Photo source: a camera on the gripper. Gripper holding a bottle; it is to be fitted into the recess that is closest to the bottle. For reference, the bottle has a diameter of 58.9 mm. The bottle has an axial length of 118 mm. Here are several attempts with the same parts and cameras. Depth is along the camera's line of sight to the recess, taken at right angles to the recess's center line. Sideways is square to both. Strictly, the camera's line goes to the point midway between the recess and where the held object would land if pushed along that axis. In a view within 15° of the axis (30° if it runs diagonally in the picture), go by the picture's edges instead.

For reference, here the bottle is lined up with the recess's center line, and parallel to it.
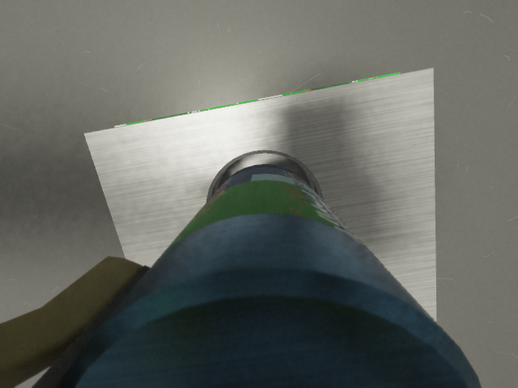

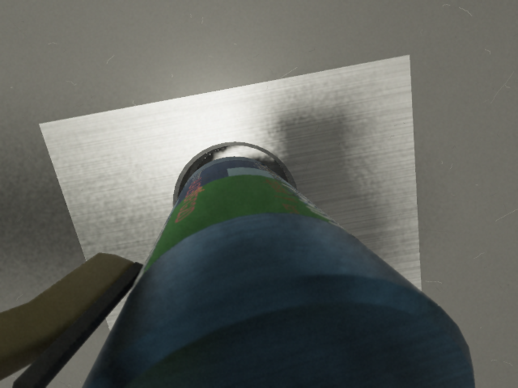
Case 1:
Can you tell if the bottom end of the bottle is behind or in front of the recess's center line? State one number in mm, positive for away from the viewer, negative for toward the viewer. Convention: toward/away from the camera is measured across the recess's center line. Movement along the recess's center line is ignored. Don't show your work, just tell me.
1
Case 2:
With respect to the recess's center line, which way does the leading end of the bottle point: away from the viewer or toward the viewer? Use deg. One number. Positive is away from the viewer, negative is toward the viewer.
-1
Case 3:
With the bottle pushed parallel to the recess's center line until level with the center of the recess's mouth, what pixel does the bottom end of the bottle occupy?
[236, 207]
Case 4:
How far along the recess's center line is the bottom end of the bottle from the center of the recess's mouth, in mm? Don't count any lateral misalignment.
5 mm

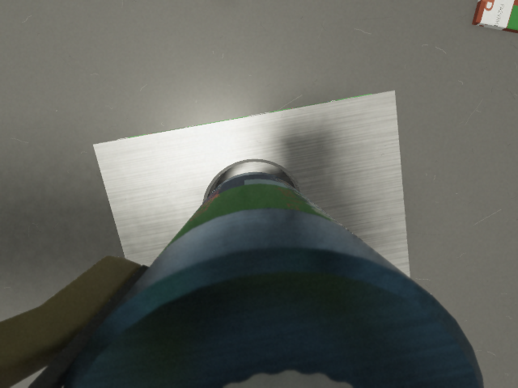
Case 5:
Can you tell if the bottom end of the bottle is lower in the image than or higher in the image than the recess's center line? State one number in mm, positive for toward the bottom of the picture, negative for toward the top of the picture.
0
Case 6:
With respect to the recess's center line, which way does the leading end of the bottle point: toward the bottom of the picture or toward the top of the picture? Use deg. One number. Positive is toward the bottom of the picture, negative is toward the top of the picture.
-1
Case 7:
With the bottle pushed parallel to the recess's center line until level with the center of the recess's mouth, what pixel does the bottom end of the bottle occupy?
[255, 211]
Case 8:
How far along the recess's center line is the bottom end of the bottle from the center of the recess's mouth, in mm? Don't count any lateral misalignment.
Can't tell exactly when looking along the axis: roughly 16 to 33 mm. A side view would settle it.

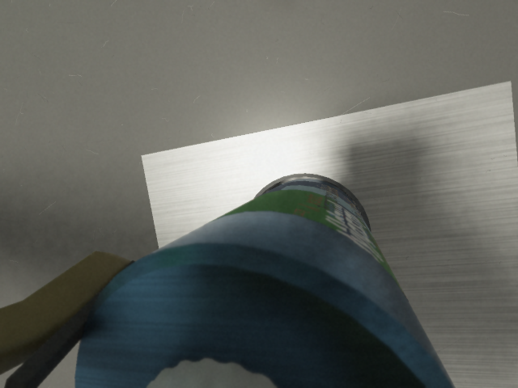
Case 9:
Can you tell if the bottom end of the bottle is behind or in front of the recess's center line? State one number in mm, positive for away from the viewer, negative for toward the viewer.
-4
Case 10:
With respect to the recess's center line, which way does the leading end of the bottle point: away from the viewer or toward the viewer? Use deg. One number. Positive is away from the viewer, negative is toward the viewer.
-2
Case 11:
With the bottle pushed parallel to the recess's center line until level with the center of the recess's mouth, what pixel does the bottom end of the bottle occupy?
[306, 230]
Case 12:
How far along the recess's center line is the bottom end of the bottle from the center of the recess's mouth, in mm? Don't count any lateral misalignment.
3 mm

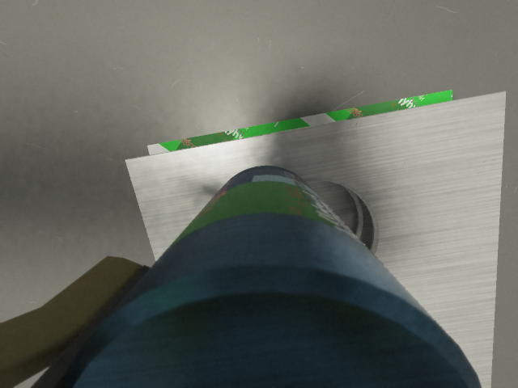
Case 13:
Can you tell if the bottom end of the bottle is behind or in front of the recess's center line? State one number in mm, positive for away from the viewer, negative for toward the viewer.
-21
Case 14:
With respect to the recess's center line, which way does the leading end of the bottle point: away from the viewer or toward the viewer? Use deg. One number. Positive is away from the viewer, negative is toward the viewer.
1
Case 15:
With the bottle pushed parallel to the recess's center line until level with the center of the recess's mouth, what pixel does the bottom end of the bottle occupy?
[266, 217]
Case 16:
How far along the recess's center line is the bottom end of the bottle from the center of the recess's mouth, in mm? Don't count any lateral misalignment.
0 mm

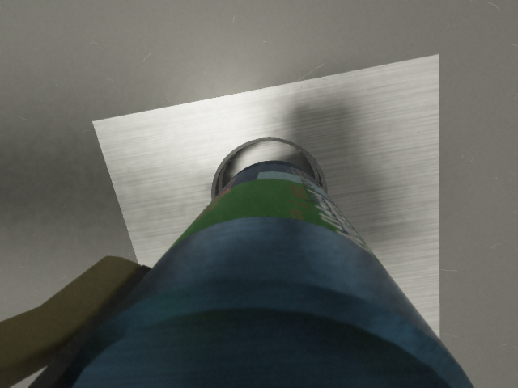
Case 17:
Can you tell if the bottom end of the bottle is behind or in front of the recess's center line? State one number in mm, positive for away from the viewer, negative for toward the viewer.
5
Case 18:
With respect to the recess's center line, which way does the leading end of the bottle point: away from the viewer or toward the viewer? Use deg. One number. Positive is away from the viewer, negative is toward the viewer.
-1
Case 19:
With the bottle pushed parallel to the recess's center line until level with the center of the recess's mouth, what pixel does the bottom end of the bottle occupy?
[272, 204]
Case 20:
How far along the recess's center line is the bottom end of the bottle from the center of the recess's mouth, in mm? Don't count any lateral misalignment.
Can't tell exactly when looking along the axis: roughly 4 to 20 mm. A side view would settle it.

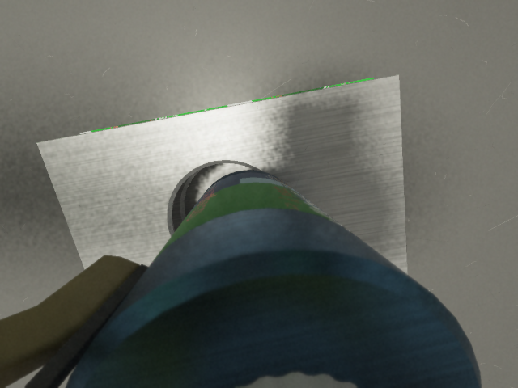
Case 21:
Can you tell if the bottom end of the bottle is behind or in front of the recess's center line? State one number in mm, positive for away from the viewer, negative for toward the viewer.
-5
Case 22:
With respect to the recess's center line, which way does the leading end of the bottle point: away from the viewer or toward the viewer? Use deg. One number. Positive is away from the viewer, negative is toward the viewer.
4
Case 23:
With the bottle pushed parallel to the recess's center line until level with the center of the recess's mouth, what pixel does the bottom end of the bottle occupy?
[250, 218]
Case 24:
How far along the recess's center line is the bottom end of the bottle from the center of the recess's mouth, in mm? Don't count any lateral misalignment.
6 mm

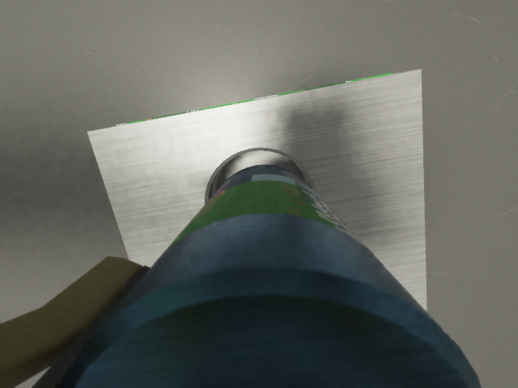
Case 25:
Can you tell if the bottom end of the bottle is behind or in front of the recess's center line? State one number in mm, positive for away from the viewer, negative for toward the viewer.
1
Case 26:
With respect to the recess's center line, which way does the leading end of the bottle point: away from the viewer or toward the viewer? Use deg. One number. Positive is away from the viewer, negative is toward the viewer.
0
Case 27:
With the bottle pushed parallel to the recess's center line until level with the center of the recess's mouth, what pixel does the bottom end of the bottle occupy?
[264, 206]
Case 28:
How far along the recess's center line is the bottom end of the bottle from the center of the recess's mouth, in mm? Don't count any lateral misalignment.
20 mm
